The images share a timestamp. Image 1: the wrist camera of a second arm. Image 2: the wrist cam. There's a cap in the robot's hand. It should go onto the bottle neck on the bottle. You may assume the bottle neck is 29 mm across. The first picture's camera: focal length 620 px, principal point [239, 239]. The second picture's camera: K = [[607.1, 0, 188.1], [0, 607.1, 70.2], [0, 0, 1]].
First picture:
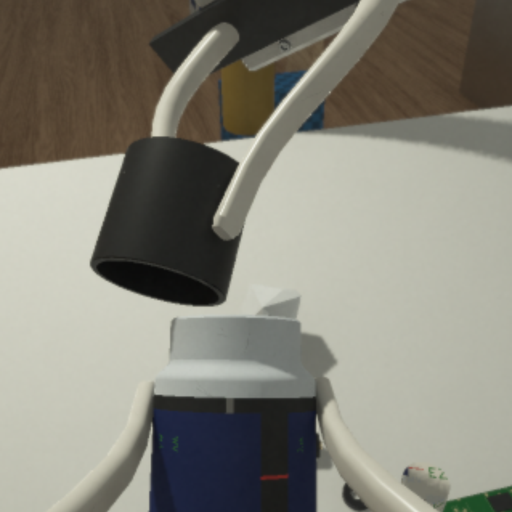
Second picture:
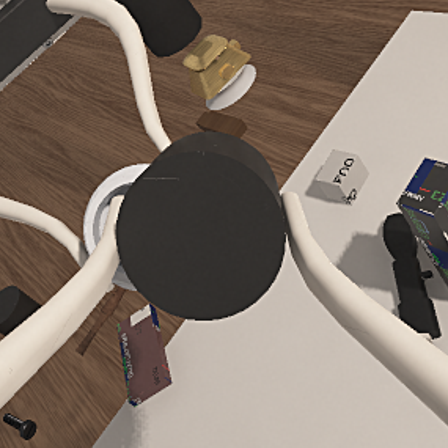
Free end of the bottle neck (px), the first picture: [236, 320]
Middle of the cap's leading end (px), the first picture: [158, 284]
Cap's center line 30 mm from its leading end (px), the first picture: [189, 174]
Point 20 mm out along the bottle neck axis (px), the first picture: [237, 233]
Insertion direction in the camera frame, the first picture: [-0.01, 0.98, -0.21]
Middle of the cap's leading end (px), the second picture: [210, 199]
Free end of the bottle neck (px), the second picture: [137, 227]
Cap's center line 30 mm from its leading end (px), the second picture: [199, 235]
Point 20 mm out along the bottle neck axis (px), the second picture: [125, 230]
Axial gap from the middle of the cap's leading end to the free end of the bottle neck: 0.0090 m
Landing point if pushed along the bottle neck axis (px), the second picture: [211, 199]
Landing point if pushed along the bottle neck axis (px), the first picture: [156, 322]
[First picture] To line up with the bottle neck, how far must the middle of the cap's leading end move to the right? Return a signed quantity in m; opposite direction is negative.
0.0182
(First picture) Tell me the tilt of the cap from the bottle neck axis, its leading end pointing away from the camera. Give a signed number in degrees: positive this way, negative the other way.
-7.3
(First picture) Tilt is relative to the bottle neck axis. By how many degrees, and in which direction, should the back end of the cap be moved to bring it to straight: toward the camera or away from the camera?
7.3°, toward the camera
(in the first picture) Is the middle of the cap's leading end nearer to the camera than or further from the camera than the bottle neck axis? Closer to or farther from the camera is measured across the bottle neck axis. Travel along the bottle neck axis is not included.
Further
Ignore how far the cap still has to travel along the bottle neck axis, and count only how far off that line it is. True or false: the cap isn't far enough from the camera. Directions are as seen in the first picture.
False
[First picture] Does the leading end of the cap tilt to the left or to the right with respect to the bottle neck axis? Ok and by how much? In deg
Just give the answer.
Left, 12.5 deg
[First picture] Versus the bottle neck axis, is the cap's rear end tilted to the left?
No
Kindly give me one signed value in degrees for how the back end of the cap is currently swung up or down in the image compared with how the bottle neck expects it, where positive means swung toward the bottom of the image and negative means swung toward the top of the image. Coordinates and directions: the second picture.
+14.1°
